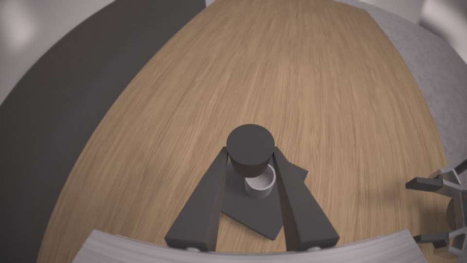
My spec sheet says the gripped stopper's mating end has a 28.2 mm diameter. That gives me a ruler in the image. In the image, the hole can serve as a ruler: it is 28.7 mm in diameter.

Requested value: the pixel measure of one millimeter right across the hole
1.0
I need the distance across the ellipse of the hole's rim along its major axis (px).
27
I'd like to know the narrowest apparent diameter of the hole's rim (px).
25
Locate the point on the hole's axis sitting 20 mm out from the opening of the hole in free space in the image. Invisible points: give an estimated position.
[262, 167]
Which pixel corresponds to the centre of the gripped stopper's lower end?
[250, 161]
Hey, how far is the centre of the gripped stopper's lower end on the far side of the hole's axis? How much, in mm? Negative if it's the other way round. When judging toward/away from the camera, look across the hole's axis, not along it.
-15.6
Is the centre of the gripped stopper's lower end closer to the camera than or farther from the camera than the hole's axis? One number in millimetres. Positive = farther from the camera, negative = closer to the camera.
-15.6
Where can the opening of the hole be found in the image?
[260, 175]
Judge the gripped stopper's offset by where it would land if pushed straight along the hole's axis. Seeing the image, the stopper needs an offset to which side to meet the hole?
The right
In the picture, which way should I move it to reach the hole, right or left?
right
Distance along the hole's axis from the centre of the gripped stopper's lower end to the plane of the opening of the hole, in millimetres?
Hard to tell at this size: roughly 45 to 67 mm. A closer look would help.
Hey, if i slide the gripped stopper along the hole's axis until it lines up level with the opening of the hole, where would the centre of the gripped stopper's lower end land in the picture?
[248, 188]
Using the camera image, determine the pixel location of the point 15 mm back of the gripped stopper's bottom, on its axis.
[250, 150]
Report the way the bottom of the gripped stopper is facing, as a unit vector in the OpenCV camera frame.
[0.06, 0.58, 0.81]
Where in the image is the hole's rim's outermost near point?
[259, 188]
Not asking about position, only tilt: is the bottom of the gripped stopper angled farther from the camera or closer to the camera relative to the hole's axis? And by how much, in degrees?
0.5° closer
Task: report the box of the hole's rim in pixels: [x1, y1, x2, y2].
[247, 163, 274, 188]
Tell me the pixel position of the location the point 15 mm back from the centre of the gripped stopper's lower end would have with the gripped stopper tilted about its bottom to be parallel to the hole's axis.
[250, 150]
